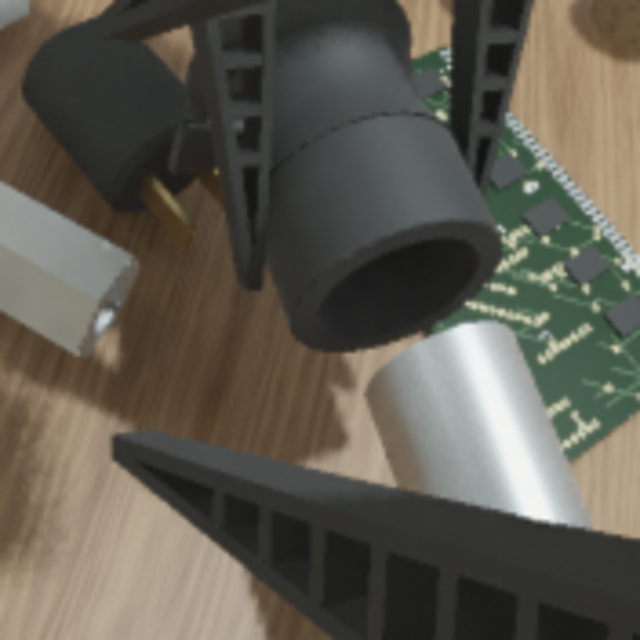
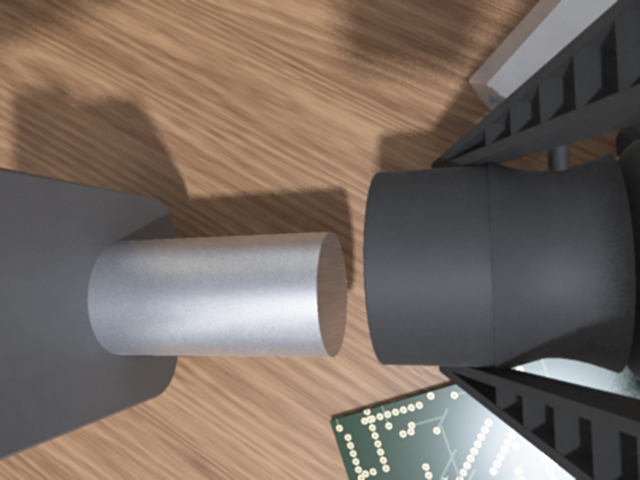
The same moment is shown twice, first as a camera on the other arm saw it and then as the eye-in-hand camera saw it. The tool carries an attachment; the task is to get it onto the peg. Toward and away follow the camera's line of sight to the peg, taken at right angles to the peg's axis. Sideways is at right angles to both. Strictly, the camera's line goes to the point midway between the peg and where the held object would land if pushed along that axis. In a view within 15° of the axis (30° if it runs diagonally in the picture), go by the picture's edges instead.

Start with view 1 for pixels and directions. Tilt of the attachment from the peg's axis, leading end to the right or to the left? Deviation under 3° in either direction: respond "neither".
neither

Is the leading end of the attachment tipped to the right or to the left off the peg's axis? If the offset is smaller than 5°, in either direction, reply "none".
none

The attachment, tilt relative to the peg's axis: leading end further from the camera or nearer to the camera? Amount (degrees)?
0°

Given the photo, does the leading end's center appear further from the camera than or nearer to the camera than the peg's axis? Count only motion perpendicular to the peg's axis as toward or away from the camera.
nearer

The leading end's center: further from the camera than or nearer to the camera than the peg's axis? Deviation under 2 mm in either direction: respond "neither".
nearer
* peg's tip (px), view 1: (439, 367)
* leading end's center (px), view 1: (399, 291)
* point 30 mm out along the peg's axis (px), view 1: (373, 212)
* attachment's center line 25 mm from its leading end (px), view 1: (344, 164)
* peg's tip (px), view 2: (333, 293)
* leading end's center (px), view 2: (382, 267)
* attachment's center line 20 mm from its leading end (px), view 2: (492, 265)
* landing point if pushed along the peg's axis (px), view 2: (325, 269)
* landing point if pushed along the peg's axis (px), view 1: (425, 353)
